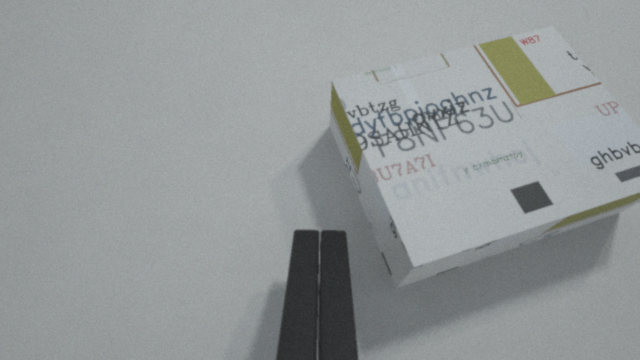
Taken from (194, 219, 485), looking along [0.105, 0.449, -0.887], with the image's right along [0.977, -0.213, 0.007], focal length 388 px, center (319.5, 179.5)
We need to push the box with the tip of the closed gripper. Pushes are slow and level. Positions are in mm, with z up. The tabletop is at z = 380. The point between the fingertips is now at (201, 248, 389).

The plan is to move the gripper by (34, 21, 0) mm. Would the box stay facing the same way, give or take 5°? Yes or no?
No
